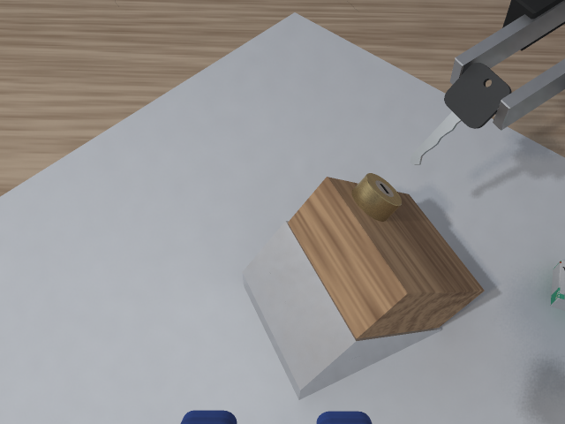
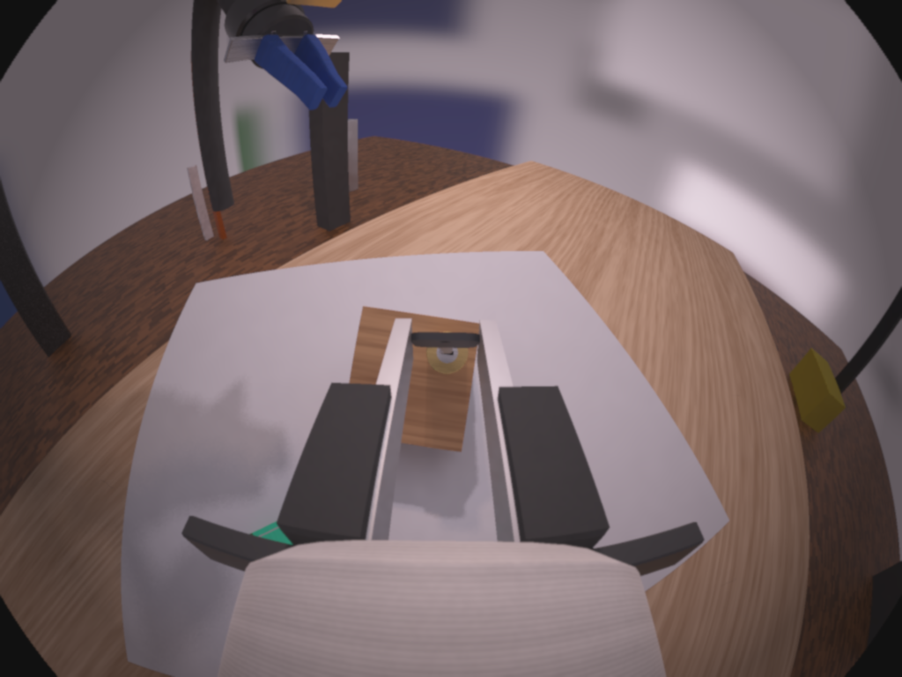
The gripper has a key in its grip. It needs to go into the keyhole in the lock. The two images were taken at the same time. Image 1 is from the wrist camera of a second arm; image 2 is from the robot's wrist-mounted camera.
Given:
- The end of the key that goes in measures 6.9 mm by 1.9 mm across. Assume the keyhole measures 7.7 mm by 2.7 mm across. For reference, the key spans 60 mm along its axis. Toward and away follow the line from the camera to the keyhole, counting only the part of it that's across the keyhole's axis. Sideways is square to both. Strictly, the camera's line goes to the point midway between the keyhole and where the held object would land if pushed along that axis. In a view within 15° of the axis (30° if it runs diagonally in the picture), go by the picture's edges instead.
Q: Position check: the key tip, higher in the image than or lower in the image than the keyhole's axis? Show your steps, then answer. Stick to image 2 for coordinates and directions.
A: Tip at (445, 351), keyhole at (447, 352)
Gap along the axis ≈ 20.6 mm
Pushed straight in, it lands at (445, 354)
Its miss has a component of 2.5 px down in the image
Scale that way ≈ 1.64 px/mm
Offset = 2.5 / 1.64 = 1.5 mm
So: Lower

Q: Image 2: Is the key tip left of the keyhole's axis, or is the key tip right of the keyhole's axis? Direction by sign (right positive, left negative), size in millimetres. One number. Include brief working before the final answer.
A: Tip at (445, 351), keyhole at (447, 352)
Gap along the axis ≈ 20.6 mm
Pushed straight in, it lands at (445, 354)
Its miss has a component of 2.0 px left
Scale that way ≈ 1.65 px/mm
Offset = 2.0 / 1.65 = 1.2 mm
So: -1.2

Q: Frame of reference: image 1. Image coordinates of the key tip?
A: (412, 163)

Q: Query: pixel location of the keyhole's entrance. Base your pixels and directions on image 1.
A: (384, 188)

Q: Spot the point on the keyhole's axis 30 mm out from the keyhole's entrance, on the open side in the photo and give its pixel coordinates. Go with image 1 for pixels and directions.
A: (421, 149)

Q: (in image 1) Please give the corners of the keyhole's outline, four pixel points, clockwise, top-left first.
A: (379, 183), (382, 184), (389, 194), (386, 193)

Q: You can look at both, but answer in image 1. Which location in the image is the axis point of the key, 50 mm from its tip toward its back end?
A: (481, 91)

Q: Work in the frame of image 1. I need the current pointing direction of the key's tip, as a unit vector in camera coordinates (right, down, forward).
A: [-0.56, 0.67, 0.48]

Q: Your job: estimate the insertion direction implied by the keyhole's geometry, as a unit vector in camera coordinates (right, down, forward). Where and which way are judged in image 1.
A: [-0.56, 0.68, 0.48]

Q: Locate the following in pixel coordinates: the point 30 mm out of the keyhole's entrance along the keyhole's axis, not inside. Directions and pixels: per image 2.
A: (447, 347)

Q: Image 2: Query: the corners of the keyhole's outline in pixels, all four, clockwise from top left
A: (441, 349), (453, 351), (453, 355), (440, 353)

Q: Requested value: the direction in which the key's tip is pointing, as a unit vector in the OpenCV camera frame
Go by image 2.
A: [-0.02, 0.13, 0.99]

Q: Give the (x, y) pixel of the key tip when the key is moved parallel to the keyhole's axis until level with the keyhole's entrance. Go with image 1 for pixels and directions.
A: (387, 190)
